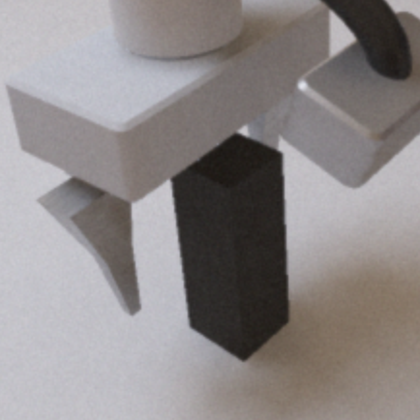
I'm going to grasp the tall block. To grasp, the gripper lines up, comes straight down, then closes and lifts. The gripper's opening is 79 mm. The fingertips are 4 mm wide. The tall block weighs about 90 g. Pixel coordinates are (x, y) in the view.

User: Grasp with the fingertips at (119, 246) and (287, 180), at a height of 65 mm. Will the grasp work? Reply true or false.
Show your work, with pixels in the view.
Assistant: Way in: clear.
The fingers overlap it by 29 mm from their tips.
Width at the pads: 36 mm
Once gripped, the pads press on it about 10° from head-on.
Weight: about 90 g
Center of mass: (233, 245), 6 mm horizontally from the middle of where it's gripped
The pads can hold that.
Answer: true
